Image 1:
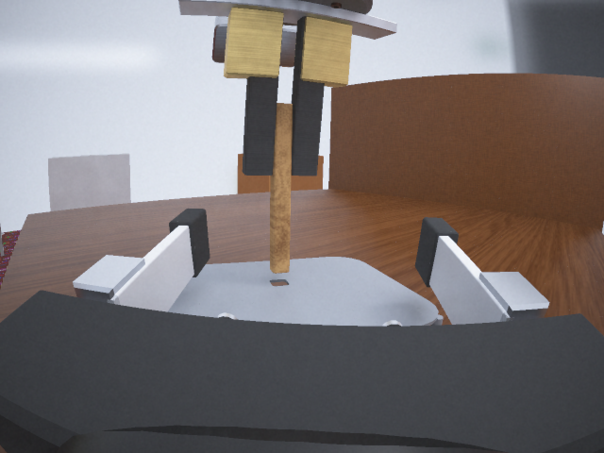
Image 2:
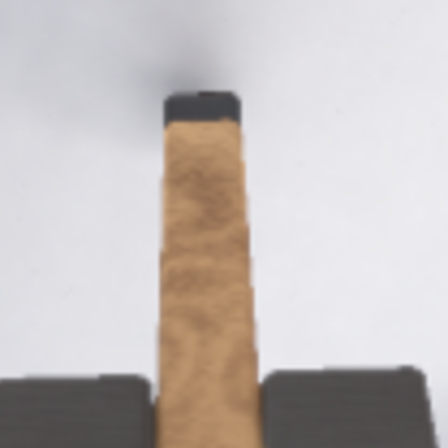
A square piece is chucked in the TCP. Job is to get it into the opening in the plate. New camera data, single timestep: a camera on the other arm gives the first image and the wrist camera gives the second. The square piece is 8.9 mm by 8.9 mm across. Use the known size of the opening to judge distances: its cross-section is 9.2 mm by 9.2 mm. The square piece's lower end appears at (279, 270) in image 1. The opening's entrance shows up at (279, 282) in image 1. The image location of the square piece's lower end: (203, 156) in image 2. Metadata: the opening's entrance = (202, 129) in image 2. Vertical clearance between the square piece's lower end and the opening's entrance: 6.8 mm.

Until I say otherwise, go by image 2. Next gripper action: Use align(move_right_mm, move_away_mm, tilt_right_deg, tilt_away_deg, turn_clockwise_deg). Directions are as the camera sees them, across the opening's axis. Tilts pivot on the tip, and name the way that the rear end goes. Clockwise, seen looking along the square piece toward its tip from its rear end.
align(0.0, 0.0, 0, 0, 0)
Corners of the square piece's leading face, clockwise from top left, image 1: (269, 268), (285, 267), (290, 272), (273, 273)
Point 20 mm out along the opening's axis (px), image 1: (279, 245)
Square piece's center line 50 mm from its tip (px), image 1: (280, 172)
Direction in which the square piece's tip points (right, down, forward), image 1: [-0.02, 0.98, 0.21]
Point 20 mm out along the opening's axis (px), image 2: (205, 215)
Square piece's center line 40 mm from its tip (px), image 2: (207, 363)
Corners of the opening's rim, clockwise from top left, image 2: (162, 93), (241, 90), (242, 164), (165, 166)
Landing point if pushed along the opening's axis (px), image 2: (202, 129)
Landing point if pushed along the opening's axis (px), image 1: (279, 282)
